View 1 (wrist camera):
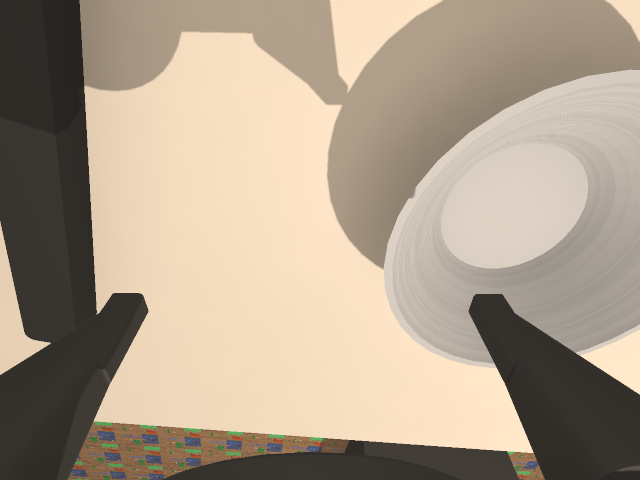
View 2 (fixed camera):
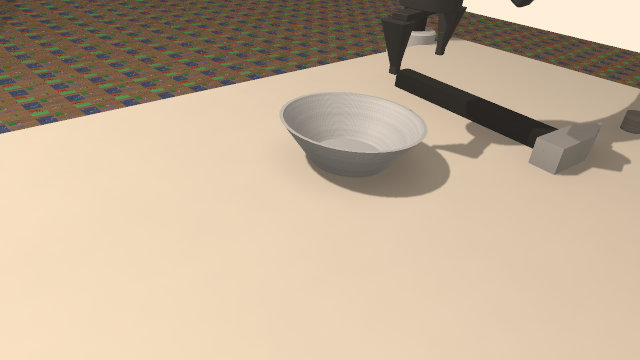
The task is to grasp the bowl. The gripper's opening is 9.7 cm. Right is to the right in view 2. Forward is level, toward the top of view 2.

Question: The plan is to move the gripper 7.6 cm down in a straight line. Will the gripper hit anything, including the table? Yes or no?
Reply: Yes
